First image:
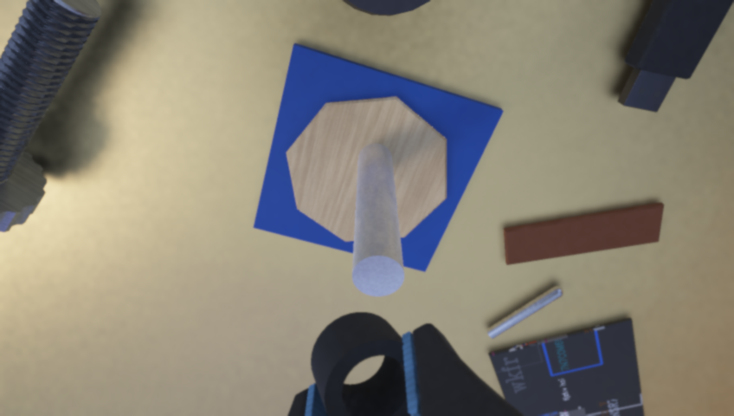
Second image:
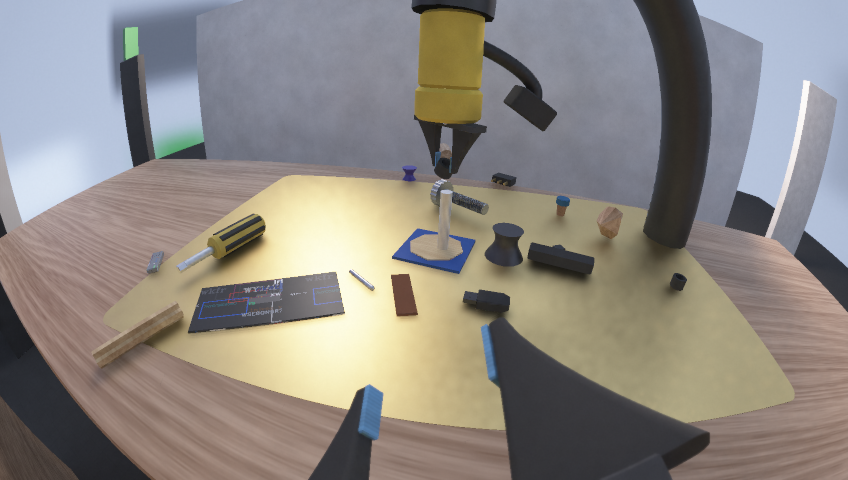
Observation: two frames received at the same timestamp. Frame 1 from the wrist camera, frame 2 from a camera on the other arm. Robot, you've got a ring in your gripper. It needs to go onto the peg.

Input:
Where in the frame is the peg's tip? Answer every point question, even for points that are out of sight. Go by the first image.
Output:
[378, 276]
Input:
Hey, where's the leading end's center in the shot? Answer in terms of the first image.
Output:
[355, 355]
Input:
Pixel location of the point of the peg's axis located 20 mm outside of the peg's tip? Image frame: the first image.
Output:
[379, 344]
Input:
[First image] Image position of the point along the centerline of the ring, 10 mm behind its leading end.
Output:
[371, 381]
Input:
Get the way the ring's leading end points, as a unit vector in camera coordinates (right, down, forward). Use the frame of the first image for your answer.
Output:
[-0.29, -0.14, 0.95]
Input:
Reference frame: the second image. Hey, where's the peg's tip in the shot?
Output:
[446, 191]
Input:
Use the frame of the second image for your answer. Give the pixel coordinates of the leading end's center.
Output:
[442, 173]
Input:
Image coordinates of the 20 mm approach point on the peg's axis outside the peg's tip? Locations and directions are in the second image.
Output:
[447, 172]
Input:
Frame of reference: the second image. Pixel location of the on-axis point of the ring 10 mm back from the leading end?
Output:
[446, 165]
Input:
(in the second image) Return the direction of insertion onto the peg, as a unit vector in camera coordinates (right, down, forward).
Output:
[-0.04, 0.88, 0.48]
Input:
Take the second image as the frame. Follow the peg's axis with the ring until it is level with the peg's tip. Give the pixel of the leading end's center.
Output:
[441, 189]
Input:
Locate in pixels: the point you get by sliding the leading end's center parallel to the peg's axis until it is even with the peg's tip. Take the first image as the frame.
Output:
[357, 294]
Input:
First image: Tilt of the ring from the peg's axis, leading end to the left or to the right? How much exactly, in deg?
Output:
Left, 18°
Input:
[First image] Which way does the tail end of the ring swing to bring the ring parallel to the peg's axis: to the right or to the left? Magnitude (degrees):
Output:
Left, 18°
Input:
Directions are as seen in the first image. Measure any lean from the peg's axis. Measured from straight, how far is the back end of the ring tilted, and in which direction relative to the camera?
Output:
22°, toward the camera
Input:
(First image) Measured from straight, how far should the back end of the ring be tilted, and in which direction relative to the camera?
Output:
22°, away from the camera
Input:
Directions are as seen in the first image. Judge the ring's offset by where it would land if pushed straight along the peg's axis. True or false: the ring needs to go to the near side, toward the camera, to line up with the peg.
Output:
True
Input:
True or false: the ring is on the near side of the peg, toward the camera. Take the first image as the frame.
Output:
False
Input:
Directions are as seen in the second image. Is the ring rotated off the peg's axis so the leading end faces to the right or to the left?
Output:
Left
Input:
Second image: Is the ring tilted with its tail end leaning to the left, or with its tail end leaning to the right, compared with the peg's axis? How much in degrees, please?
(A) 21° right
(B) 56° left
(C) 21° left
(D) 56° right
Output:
A
